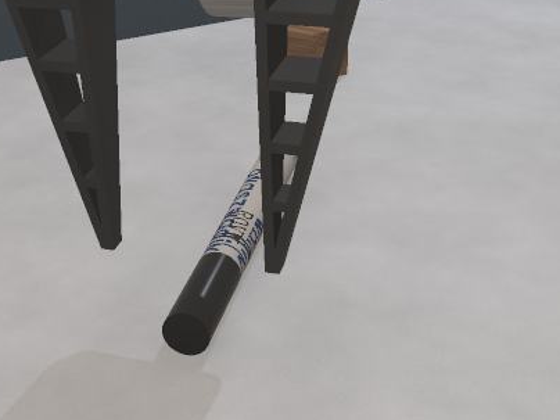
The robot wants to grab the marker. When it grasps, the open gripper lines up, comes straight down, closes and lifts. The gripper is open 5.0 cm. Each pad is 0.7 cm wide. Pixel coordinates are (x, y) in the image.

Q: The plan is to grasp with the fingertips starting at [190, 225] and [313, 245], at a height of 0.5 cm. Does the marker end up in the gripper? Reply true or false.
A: true
